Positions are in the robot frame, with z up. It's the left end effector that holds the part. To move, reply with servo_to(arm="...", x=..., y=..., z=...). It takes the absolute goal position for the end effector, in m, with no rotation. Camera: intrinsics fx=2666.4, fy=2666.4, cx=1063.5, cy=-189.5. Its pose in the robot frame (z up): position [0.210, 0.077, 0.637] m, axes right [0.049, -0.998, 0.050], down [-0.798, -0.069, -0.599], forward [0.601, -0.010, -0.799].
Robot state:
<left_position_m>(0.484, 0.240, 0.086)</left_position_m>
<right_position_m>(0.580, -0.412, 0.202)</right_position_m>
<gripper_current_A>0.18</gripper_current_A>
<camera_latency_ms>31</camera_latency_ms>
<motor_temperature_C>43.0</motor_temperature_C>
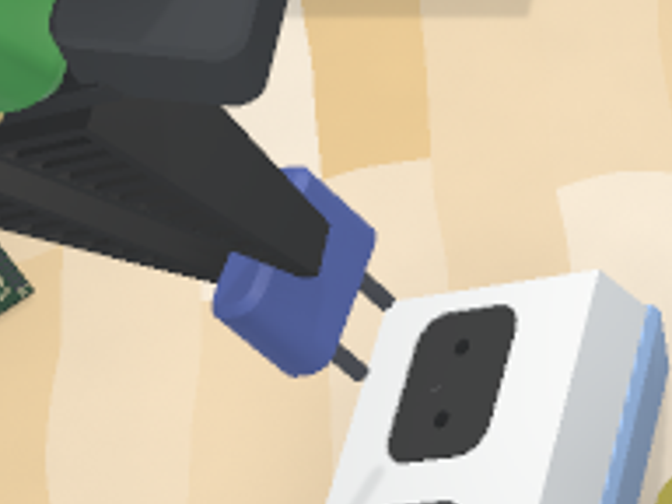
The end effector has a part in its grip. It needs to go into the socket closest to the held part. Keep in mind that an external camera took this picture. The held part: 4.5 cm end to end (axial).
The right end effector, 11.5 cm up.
servo_to(arm="right", x=0.580, y=-0.412, z=0.317)
